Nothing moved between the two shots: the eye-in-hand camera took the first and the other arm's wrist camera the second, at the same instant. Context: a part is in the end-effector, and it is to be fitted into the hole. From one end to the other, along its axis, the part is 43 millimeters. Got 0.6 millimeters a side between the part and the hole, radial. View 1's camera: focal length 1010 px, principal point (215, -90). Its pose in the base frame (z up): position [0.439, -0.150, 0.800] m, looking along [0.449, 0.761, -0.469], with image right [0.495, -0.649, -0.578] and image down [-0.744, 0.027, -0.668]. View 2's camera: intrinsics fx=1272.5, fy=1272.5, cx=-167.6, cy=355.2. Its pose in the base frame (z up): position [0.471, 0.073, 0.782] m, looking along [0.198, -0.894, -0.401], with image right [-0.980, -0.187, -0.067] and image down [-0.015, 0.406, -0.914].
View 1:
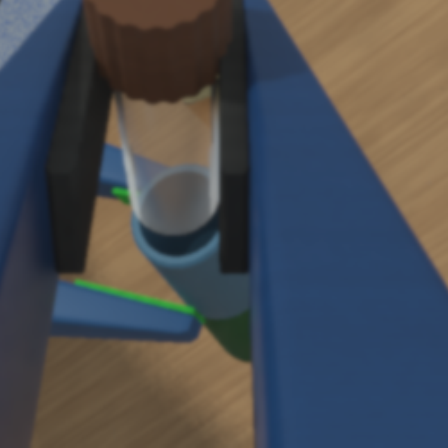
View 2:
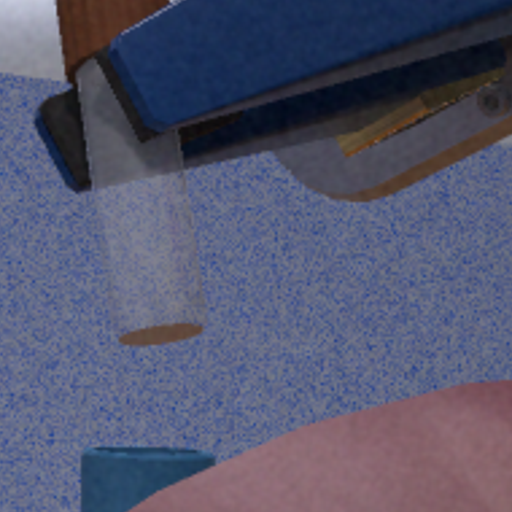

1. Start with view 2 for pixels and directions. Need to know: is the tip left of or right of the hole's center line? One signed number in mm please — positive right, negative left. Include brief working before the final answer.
Tip at (160, 335), hole at (147, 450)
Gap along the axis ≈ 12.3 mm
Pushed straight in, it lands at (159, 448)
Its miss has a component of 11.3 px right
Scale that way ≈ 9.63 px/mm
Offset = 11.3 / 9.63 = 1.2 mm
Final answer: +1.2
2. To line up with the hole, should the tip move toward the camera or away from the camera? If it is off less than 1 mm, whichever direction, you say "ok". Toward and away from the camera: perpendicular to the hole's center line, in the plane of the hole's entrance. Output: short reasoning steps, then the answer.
View 2: tip at (160, 335), hole at (147, 450)
View 1: tip at (175, 195), hole at (181, 212)
Let g be the gap along the axis, d the offset away from view 2's camera, and s the offset to the right in view 2
s ≈ 1.2 mm
In view 2 it looks 12.6 mm out along the axis: 1.0 g + 0.07 d = 12.6
In view 1 it looks 1.9 mm out along the axis: 0.48 g - 0.81 d - 0.33 s = 1.9
Solving: g = 12.3 mm, d = 4.4 mm
Final answer: toward
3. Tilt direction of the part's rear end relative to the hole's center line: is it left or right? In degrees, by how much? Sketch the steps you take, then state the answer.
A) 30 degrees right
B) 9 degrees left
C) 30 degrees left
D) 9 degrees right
Tip at (160, 335)
30 mm back along its center line: (123, 81)
If it were straight, that would be at (165, 59)
The difference has a component of 42.0 px left
At about 9.24 px/mm, that's 42.0 / 9.24 = 4.5 mm
Its rear end leans asin(4.5 / 30) = 9° that way, so its tip points right
Final answer: B
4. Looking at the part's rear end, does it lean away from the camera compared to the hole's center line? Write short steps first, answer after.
If it were straight, the part would be seen about 91° from end-on
It's seen about 103° from end-on
Its rear end leans 103 - 91 = 12° away from the camera, so its tip points toward the camera
Final answer: yes
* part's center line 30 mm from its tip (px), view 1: (162, 53)
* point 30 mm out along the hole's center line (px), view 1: (99, 98)
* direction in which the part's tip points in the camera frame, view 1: [0.01, 0.65, 0.76]
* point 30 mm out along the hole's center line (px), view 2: (152, 166)
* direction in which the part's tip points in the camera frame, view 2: [0.08, 0.97, -0.24]
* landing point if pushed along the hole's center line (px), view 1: (203, 236)
